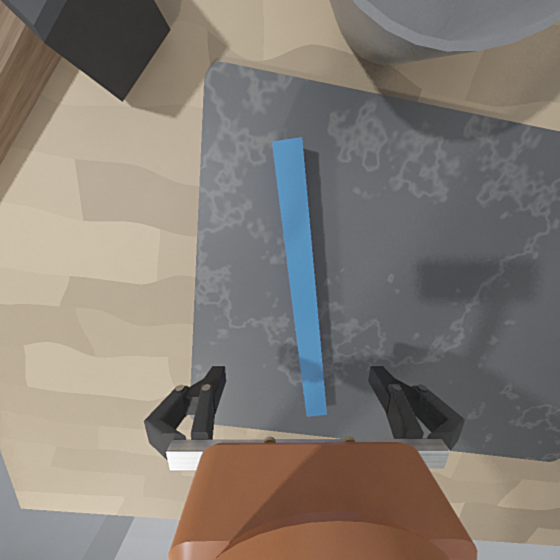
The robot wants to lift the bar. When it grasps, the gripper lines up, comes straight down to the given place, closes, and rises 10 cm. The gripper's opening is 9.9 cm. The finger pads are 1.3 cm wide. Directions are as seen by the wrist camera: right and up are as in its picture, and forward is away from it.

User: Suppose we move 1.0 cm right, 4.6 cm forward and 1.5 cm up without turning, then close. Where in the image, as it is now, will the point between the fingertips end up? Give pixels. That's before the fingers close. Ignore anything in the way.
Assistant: (304, 334)

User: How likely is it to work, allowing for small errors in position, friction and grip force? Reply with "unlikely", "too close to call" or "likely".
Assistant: likely

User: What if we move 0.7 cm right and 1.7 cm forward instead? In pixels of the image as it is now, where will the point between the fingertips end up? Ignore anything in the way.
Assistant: (305, 363)

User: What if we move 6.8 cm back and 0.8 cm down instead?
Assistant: (314, 487)

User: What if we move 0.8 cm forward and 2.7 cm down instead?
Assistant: (296, 405)

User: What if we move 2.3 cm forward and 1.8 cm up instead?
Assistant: (295, 338)

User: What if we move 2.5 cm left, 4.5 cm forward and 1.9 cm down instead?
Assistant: (266, 372)

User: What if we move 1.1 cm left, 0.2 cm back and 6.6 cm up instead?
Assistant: (282, 278)

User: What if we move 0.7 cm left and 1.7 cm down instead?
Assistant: (287, 398)
